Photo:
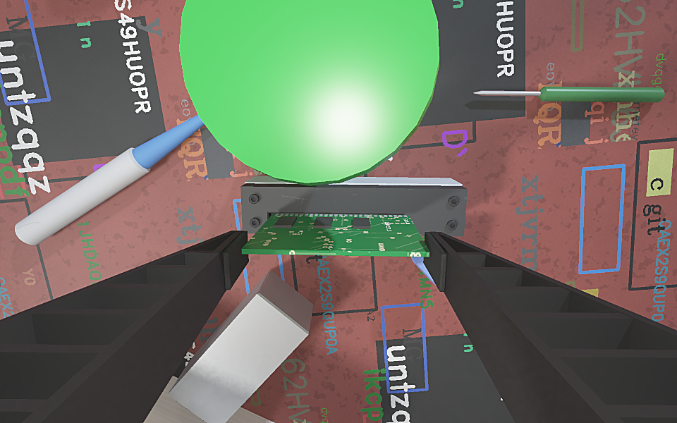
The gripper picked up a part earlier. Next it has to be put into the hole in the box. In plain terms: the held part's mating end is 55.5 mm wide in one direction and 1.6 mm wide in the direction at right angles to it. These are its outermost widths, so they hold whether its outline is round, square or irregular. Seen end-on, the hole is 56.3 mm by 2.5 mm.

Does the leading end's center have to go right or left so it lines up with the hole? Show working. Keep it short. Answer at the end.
Leading end at [340, 216], hole at [335, 216]
Gap along the axis ≈ 2.7 mm
Pushed straight in, it lands at [340, 214]
Its miss has a component of 4.5 px right
Scale that way ≈ 2.4 px/mm
Offset = 4.5 / 2.4 = 1.9 mm
Answer: Left
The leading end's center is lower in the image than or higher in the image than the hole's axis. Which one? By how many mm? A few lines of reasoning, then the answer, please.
Leading end at [340, 216], hole at [335, 216]
Gap along the axis ≈ 2.7 mm
Pushed straight in, it lands at [340, 214]
Its miss has a component of 2.2 px up in the image
Scale that way ≈ 2.34 px/mm
Offset = 2.2 / 2.34 = 0.9 mm
Answer: 0.9 mm higher
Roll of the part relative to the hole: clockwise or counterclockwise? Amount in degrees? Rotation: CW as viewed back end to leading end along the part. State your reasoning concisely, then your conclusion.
Across its leading end, its midline runs from [275, 215] to [406, 217]
Matched to the hole, that would run from [275, 215] to [406, 217]
So it's rolled about 0°
Answer: 0 degrees
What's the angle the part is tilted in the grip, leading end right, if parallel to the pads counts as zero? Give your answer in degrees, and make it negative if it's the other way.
2
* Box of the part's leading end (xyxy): [275, 213, 406, 218]
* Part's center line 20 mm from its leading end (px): [338, 228]
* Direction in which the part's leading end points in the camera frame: [0.04, -0.21, 0.98]
